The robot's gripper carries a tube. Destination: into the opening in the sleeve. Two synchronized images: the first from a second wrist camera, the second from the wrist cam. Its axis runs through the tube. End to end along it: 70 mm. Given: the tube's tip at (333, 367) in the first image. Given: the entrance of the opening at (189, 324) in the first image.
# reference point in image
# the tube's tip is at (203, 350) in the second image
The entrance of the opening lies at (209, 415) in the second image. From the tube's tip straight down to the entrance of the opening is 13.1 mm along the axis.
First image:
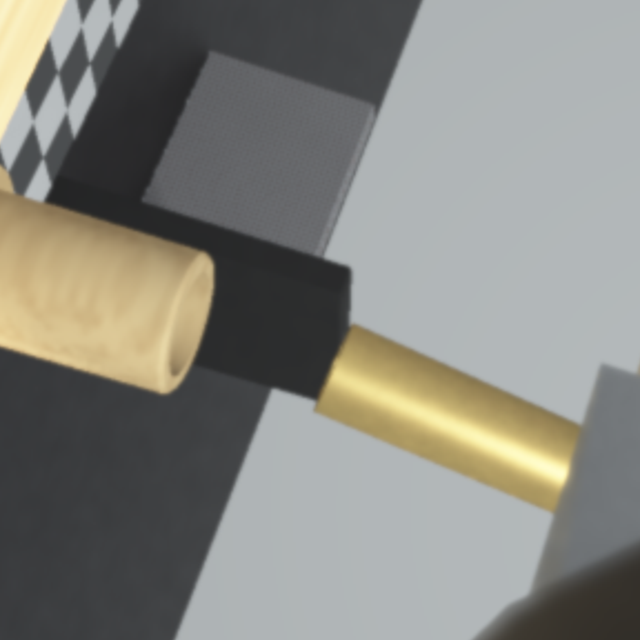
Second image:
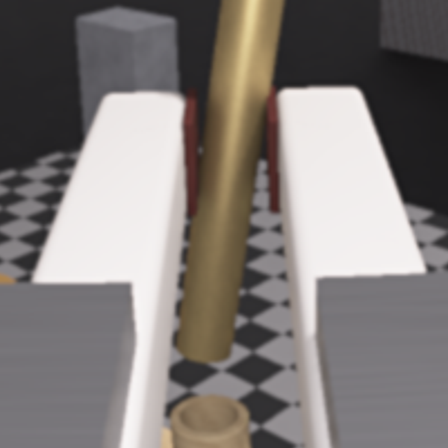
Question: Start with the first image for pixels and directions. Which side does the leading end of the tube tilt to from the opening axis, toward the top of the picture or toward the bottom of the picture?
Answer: up

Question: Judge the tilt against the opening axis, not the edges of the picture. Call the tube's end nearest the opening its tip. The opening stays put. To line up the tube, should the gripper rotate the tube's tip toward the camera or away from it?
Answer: Rotate the tip 9° away from the camera.

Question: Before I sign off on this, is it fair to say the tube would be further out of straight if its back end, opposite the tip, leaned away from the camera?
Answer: Yes

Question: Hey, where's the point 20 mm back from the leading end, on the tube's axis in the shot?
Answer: (533, 454)

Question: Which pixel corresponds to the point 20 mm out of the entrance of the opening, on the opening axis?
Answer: (407, 390)

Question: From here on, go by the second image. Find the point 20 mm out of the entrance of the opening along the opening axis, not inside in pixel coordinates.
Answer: (202, 312)

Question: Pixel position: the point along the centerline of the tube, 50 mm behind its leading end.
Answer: (246, 42)

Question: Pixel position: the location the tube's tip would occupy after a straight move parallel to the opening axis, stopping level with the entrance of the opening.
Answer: (208, 416)

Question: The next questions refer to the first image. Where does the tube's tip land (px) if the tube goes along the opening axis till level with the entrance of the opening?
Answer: (188, 323)

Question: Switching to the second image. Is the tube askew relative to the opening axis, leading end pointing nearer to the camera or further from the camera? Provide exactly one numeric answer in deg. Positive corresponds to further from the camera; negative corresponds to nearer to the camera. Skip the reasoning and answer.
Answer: -6

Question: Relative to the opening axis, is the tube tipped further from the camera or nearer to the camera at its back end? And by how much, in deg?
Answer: further, 6°
